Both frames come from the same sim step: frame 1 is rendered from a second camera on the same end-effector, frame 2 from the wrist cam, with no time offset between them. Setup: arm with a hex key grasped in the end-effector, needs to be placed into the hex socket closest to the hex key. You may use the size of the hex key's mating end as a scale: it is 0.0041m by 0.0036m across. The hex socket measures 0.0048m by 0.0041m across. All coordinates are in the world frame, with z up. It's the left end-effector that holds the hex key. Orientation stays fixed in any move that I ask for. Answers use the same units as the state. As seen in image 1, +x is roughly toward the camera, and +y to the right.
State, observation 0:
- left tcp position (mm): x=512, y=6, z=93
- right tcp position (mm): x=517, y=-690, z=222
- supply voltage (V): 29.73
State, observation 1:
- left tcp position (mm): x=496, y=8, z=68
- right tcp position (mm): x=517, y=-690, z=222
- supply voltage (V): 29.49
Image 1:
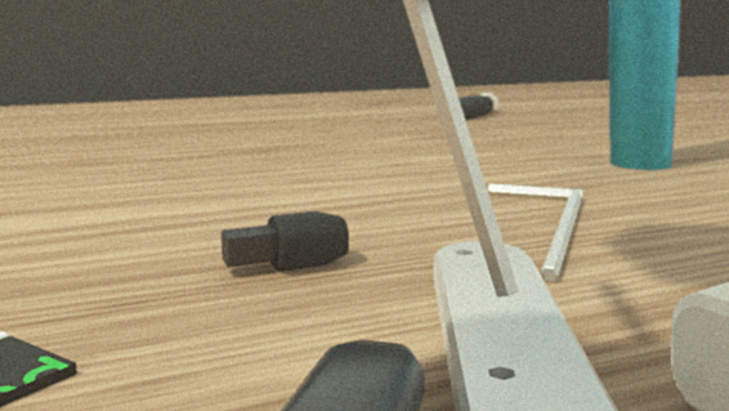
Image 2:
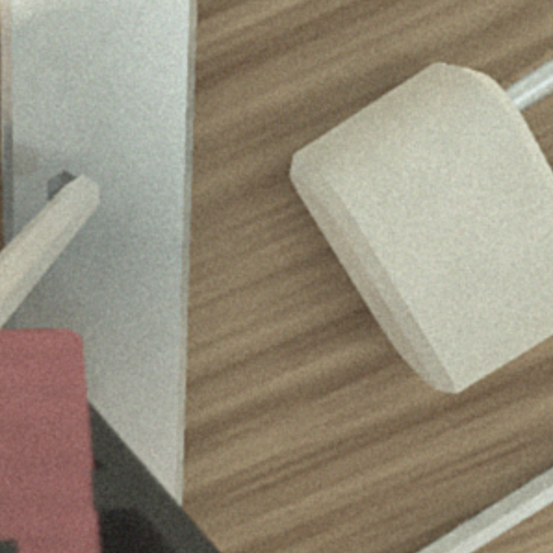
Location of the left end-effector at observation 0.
x=512, y=6, z=93
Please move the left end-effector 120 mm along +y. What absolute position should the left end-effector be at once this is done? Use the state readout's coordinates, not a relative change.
x=496, y=128, z=68
